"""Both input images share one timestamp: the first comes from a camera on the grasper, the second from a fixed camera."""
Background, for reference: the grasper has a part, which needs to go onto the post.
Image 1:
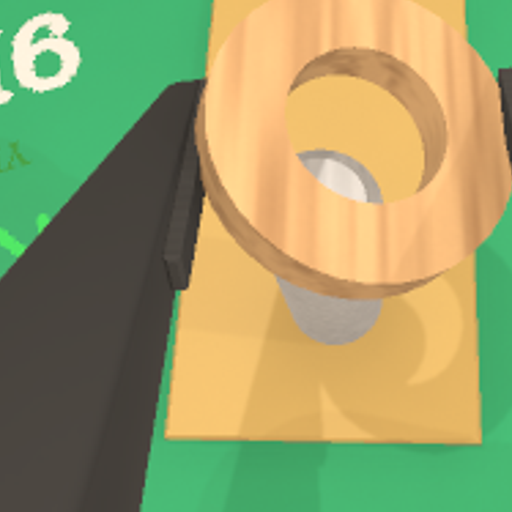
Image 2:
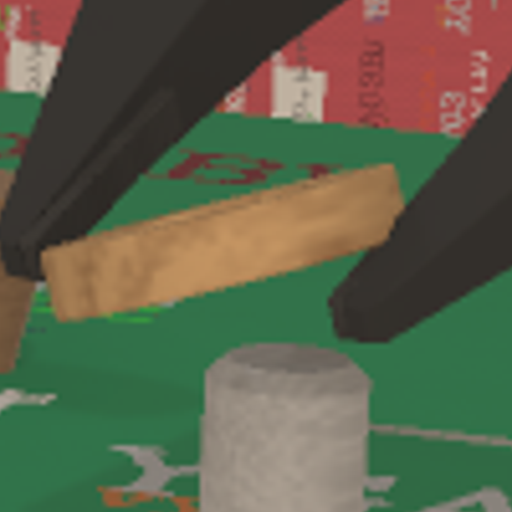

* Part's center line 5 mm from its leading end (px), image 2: [221, 227]
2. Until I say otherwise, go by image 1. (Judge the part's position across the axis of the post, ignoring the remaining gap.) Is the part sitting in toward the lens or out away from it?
out
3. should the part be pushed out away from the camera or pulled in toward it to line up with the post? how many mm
pulled in toward the camera, 3.7 mm
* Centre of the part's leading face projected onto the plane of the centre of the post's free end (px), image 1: [351, 171]
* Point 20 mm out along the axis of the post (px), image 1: [304, 142]
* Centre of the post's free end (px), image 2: [288, 358]
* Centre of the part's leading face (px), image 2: [233, 276]
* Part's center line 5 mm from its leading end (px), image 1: [362, 129]
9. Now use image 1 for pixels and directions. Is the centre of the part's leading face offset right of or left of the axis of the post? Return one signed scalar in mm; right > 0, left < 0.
4.8
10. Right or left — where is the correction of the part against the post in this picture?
Left
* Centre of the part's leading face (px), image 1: [349, 146]
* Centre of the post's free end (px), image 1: [317, 204]
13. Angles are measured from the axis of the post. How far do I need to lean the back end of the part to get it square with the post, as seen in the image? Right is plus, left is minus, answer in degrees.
-19°
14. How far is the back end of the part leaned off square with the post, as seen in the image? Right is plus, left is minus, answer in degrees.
19°
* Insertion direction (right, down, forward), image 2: [-0.05, 0.98, 0.17]
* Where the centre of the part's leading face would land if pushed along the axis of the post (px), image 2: [229, 357]
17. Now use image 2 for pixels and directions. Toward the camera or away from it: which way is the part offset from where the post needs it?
Toward
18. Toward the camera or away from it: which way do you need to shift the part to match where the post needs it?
Away
